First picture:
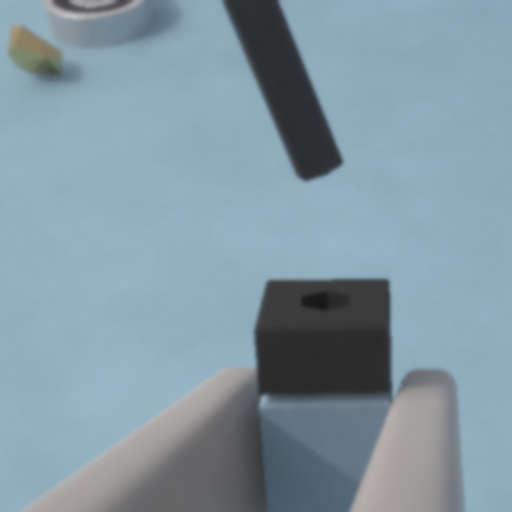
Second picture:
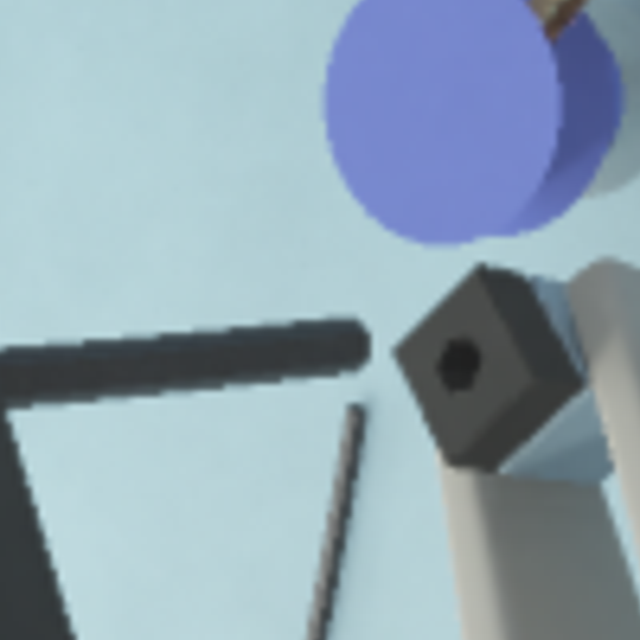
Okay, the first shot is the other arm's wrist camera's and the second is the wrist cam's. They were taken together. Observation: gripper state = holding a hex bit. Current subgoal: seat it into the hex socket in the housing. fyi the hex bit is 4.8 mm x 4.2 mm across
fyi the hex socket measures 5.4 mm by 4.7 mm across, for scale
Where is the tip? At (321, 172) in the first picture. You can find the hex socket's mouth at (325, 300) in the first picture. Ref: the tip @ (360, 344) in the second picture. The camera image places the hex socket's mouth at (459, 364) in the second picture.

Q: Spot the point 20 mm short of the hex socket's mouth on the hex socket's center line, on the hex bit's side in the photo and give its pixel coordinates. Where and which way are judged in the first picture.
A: (315, 85)
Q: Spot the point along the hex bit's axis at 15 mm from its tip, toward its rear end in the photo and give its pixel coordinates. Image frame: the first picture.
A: (253, 7)
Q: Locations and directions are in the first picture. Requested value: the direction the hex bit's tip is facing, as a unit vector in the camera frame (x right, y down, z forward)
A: [0.33, 0.83, 0.46]
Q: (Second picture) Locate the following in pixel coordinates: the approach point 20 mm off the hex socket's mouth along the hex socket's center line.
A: (291, 334)
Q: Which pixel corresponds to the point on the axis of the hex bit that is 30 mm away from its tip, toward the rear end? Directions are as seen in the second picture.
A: (12, 378)
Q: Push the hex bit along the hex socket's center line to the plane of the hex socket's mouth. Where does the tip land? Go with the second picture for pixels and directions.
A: (459, 361)
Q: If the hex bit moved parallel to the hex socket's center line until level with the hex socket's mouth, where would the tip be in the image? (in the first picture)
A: (327, 300)
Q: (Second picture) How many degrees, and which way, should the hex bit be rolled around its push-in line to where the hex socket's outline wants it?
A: 18° clockwise.
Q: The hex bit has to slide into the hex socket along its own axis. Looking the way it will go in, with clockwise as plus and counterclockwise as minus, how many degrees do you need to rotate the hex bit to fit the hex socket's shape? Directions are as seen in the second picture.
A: +18°
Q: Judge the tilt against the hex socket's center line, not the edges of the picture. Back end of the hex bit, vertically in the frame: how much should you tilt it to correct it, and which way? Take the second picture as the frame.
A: 14°, up
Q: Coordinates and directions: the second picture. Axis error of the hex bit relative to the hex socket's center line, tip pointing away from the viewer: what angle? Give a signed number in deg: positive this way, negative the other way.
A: -14
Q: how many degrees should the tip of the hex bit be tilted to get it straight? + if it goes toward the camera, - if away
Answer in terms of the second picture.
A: -14°
